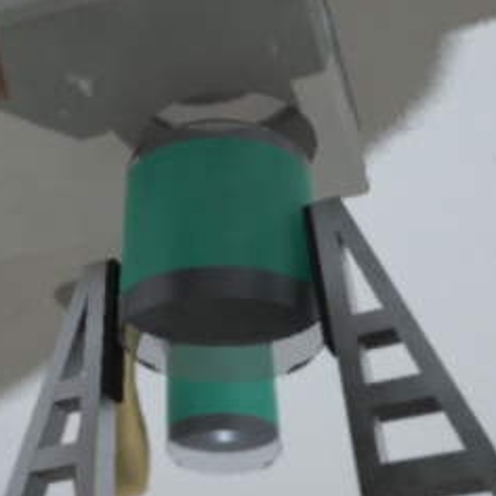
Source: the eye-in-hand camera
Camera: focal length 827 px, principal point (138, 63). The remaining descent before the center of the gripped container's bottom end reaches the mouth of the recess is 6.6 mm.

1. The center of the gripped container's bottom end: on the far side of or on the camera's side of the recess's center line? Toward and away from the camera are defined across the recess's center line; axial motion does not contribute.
Camera's side
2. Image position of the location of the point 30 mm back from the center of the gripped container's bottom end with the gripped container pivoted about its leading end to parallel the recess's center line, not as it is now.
(225, 328)
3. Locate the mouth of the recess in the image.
(226, 149)
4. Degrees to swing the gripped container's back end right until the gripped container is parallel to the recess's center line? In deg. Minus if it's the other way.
+1.3
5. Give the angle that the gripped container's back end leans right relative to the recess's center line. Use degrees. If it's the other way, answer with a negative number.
-1.3
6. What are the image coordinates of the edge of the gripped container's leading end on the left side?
(139, 166)
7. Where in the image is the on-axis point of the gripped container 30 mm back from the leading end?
(221, 333)
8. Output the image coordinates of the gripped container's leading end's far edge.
(219, 203)
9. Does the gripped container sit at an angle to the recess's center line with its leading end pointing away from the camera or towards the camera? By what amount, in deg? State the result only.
Towards, 4.0°
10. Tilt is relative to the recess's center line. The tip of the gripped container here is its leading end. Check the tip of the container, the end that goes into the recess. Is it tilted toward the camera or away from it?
Toward the camera
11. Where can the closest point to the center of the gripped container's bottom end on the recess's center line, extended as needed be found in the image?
(228, 179)
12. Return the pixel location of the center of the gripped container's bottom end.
(217, 164)
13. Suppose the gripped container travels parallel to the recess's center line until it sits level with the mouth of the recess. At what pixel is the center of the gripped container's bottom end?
(215, 134)
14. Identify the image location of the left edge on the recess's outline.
(138, 154)
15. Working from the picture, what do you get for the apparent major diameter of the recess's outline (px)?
179 px
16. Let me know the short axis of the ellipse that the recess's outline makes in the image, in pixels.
108 px
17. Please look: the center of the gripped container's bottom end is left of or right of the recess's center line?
Left
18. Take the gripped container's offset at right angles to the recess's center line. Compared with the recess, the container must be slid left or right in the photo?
Right
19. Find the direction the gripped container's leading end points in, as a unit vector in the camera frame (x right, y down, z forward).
[0.04, -0.78, 0.63]
